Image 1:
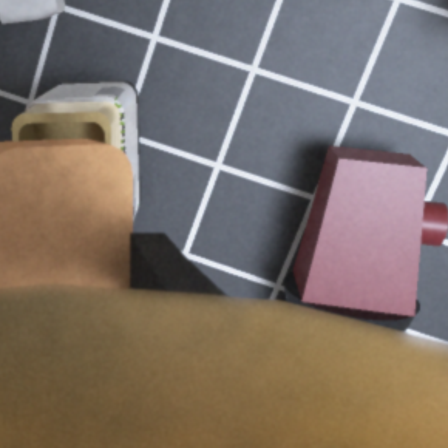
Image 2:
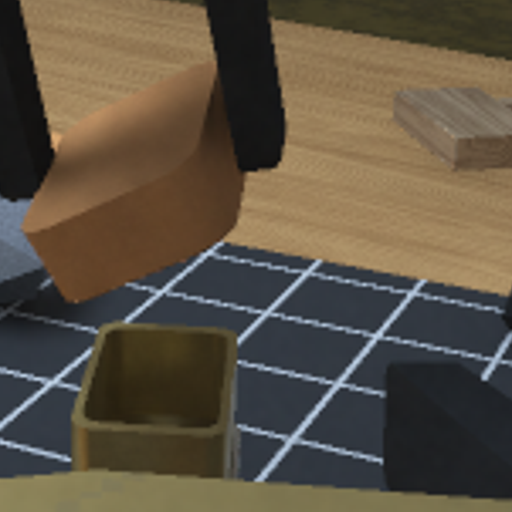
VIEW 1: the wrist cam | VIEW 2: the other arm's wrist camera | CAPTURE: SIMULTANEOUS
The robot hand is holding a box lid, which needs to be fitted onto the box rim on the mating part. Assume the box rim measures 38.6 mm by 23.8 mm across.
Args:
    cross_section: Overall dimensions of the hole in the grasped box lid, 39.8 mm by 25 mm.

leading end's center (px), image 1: [43, 245]
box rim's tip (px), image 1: [64, 192]
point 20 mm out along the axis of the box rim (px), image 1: [47, 215]
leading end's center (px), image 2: [163, 211]
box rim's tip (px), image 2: [159, 374]
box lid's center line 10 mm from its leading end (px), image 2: [132, 158]
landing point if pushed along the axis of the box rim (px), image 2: [160, 362]
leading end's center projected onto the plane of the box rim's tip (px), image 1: [66, 210]
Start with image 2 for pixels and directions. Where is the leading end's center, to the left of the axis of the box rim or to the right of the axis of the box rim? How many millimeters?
0 mm
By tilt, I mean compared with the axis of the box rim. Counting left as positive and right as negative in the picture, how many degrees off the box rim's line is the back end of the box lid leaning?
29°
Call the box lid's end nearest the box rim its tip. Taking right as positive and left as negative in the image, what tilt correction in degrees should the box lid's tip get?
-29°
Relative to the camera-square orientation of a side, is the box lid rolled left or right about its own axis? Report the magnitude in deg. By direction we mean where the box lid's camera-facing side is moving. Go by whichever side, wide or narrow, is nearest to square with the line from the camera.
19 degrees left
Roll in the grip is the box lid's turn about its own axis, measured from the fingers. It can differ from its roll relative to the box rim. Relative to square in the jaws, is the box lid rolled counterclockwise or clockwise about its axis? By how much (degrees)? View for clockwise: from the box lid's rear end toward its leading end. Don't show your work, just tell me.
1 degree counterclockwise
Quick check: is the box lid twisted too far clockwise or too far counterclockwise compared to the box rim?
clockwise
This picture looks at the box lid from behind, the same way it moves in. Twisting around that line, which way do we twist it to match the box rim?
Counterclockwise.
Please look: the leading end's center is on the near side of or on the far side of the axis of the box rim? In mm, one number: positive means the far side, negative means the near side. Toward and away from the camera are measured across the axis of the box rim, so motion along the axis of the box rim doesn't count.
5
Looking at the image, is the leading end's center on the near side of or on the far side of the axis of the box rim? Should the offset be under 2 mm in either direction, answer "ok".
far side
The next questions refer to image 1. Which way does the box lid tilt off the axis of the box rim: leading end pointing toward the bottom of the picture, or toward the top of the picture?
down
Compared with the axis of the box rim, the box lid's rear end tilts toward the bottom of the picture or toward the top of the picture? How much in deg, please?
5 degrees up
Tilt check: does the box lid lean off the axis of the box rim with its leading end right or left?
left
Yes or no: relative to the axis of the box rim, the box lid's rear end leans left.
no
